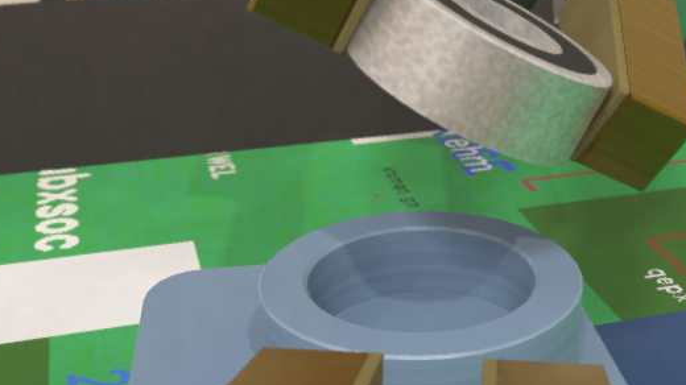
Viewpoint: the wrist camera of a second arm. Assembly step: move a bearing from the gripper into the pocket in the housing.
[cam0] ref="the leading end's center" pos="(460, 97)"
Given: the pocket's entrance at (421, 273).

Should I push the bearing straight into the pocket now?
Not yet. Swing the bearing's back end 27° left, pivoting on its leading end. Move the bearing 5.6 mm left and 3.4 mm farther from the camera. Then push it straight in.
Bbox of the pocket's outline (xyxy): [307, 227, 534, 330]
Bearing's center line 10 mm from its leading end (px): (496, 28)
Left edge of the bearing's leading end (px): (346, 41)
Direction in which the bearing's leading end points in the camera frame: [-0.47, 0.79, 0.39]
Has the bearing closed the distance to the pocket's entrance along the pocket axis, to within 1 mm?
No
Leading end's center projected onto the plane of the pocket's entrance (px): (461, 284)
